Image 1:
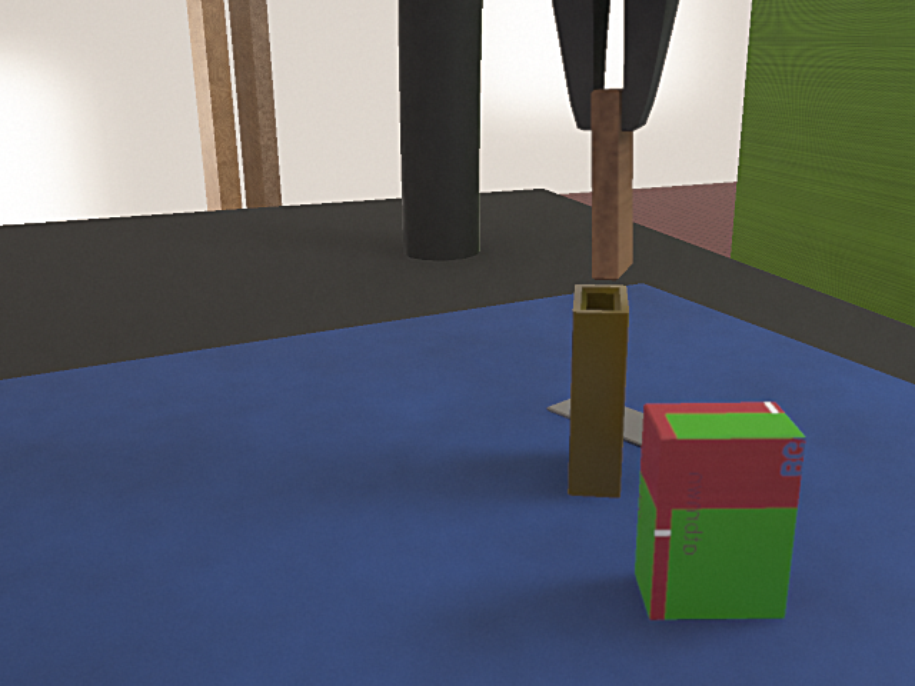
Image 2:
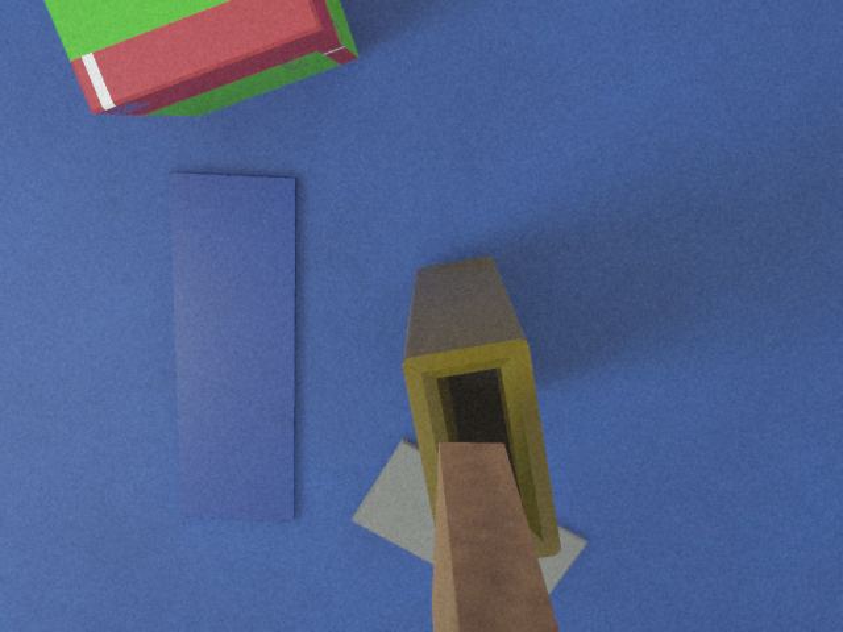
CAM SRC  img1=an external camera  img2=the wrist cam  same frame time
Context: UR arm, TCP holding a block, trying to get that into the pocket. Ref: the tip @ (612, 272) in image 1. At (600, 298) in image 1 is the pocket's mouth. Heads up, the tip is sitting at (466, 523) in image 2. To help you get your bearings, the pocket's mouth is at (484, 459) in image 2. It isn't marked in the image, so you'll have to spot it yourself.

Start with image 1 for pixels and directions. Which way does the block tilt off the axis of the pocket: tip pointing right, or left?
Right
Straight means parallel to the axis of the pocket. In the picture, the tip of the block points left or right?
right
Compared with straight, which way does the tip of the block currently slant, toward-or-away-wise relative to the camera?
Toward the camera
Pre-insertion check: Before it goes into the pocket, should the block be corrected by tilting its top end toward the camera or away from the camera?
Its top end should be tilted 2.1° toward the camera.
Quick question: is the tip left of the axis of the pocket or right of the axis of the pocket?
Right
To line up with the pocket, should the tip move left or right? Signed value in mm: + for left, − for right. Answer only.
4.0
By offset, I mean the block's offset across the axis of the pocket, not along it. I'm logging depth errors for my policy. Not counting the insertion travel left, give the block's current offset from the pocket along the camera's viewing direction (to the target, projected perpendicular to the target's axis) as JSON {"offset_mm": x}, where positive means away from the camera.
{"offset_mm": 5.8}
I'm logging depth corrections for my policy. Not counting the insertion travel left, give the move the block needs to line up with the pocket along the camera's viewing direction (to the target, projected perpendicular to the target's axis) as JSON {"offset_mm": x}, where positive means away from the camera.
{"offset_mm": -5.8}
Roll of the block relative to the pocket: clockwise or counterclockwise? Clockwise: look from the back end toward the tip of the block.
Clockwise
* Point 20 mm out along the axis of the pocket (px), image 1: (602, 243)
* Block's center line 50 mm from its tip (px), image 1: (612, 131)
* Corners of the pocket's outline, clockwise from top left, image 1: (587, 287), (614, 288), (615, 309), (586, 308)
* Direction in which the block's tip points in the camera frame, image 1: [0.05, 0.96, 0.28]
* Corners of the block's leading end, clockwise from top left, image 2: (444, 445), (496, 446), (487, 596), (437, 595)
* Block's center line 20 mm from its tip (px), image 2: (479, 612)
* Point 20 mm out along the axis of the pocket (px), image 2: (493, 527)
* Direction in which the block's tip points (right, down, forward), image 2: [-0.01, -0.27, 0.96]
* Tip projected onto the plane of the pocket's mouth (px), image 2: (464, 497)
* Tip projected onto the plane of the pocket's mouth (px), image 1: (612, 294)
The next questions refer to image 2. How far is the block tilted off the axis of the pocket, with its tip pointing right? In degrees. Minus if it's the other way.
-2.3
